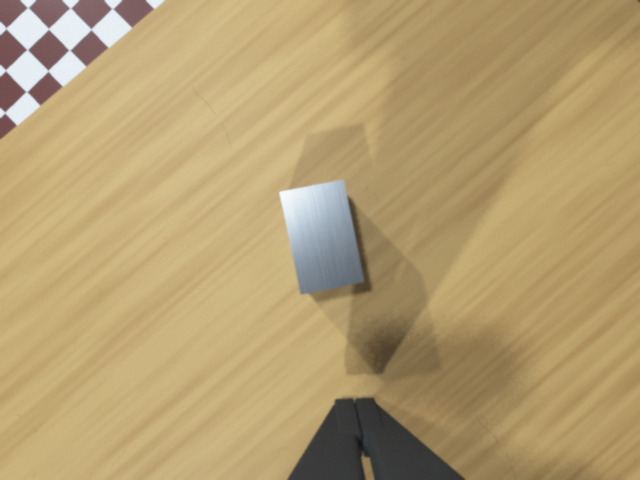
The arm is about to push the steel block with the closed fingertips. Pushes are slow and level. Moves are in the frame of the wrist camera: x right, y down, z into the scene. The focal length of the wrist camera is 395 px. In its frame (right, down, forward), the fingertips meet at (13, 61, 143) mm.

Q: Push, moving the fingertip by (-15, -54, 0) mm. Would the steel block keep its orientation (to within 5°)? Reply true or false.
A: false

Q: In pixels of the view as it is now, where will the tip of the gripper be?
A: (312, 260)

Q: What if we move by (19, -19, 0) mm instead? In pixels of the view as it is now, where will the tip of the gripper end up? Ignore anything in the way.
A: (407, 356)

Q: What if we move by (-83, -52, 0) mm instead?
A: (126, 264)

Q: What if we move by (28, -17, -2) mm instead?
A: (434, 363)
